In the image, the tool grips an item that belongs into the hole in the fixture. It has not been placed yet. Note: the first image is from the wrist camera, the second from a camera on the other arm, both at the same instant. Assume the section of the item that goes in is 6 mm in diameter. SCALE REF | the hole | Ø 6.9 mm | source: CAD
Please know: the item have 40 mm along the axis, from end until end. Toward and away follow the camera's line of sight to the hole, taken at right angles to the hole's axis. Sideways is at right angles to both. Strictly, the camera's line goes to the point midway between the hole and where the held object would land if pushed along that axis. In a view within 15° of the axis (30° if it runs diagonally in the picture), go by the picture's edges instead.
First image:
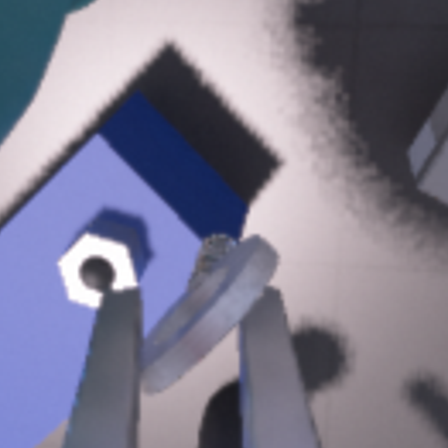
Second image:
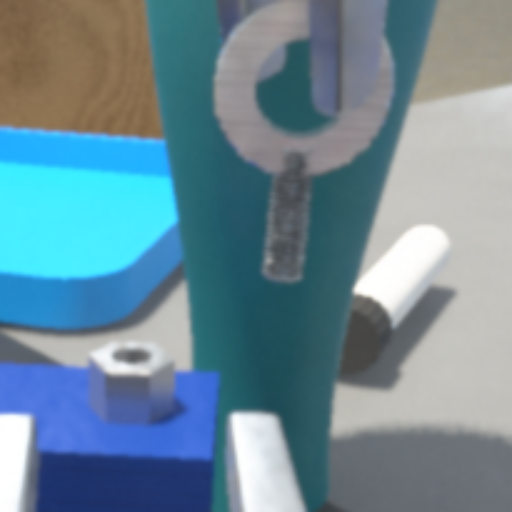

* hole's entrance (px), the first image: (97, 273)
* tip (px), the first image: (219, 252)
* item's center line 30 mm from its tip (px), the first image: (199, 321)
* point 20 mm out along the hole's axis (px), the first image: (71, 316)
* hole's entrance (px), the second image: (131, 356)
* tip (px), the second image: (282, 275)
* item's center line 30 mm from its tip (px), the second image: (304, 67)
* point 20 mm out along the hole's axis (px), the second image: (132, 238)
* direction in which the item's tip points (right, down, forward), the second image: [-0.02, 0.86, 0.50]
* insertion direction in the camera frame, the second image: [0.02, 0.86, 0.50]
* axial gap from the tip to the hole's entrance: 17.6 mm
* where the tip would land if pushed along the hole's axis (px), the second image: (274, 382)
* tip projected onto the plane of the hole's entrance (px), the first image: (230, 218)

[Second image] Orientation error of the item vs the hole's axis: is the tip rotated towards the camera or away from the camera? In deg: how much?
0°

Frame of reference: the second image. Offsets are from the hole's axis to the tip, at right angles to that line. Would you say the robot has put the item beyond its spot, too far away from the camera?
No

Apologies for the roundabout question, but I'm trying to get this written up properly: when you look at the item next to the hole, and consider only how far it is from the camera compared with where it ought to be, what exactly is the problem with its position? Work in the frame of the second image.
It's too close to the camera

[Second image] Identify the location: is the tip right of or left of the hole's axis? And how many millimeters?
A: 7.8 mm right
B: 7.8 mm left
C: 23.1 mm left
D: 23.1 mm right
D

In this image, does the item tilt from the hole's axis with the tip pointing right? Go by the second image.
no

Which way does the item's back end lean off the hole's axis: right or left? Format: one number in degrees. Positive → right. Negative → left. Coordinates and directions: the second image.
2

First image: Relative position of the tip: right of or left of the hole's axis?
right

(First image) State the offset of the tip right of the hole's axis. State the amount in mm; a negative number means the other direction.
16.0
